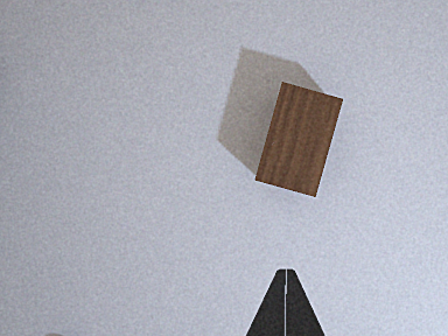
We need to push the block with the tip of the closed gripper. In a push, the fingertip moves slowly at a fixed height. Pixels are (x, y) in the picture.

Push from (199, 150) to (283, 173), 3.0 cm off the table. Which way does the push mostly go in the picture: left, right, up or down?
right

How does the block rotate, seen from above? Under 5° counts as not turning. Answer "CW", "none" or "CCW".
CCW
